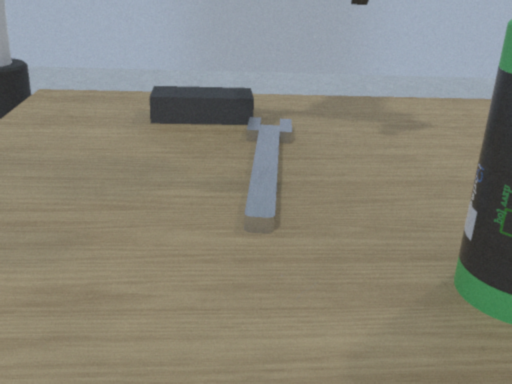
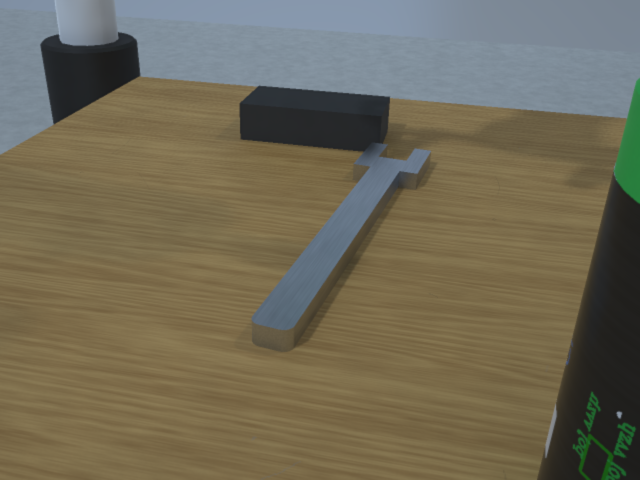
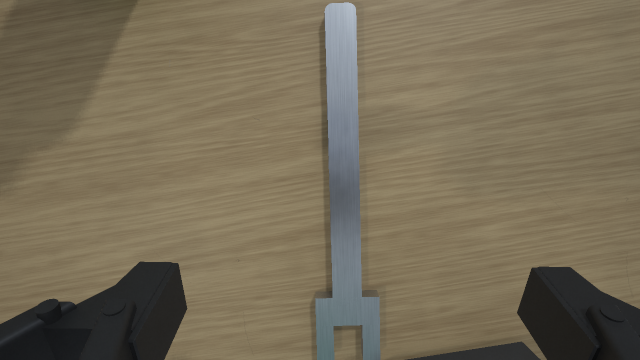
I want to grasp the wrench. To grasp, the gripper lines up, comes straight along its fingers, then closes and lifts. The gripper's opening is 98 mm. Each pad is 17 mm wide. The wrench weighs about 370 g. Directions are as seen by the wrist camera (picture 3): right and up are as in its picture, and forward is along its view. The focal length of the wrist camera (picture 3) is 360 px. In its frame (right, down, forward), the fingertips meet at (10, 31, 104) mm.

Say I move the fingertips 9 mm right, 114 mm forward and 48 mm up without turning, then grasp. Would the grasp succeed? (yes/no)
yes

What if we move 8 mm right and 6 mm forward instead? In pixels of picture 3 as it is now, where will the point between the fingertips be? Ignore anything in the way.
(376, 282)

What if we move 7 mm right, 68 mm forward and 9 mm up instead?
(355, 225)

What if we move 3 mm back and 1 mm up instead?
(354, 286)

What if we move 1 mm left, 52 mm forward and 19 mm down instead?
(340, 296)
